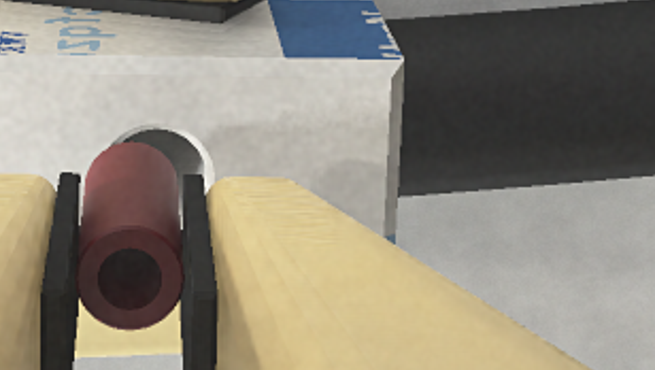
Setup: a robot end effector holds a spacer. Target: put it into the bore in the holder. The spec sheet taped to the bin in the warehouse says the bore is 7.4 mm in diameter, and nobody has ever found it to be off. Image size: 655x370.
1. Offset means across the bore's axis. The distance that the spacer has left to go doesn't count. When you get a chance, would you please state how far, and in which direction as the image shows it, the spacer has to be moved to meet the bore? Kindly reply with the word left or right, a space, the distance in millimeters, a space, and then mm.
right 1.8 mm
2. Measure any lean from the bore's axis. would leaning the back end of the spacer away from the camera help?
yes
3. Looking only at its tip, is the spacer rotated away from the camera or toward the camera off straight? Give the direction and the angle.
Away from the camera, 4°
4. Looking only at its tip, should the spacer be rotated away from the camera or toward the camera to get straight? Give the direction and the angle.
Toward the camera, 4°
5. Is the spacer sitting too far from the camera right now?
No
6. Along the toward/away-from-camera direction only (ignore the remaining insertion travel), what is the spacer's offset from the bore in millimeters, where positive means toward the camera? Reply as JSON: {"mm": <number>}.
{"mm": 1.9}
